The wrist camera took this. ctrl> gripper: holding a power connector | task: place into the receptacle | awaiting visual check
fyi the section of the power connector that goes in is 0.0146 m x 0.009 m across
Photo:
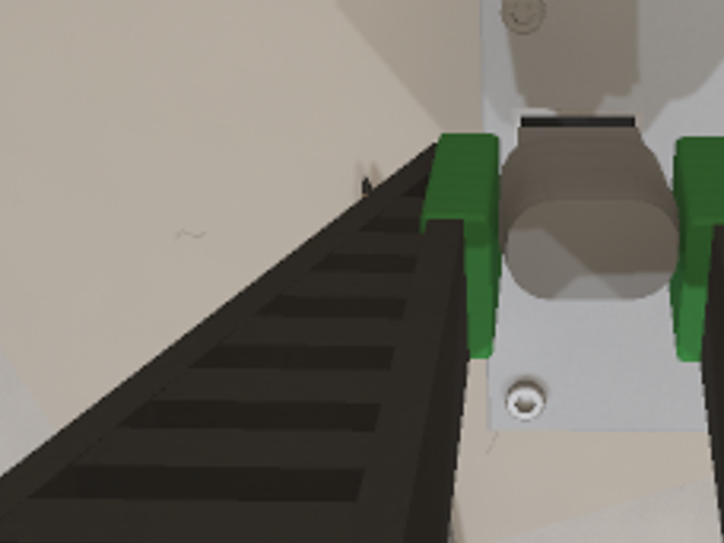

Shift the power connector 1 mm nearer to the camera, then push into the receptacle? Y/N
No. That move goes the wrong way. Tilt the power connector's rear end 3 degrees to the left, pivoting on its tip. Move the power connector 1 mm further from the camera. Then slide it straight in.
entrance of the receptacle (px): x=577, y=149
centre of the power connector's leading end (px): x=577, y=161
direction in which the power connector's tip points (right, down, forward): [-0.05, -0.29, 0.95]
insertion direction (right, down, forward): [0.00, -0.29, 0.96]
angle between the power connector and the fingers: 14 degrees
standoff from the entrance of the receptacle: 9 mm
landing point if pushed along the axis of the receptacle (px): x=577, y=142
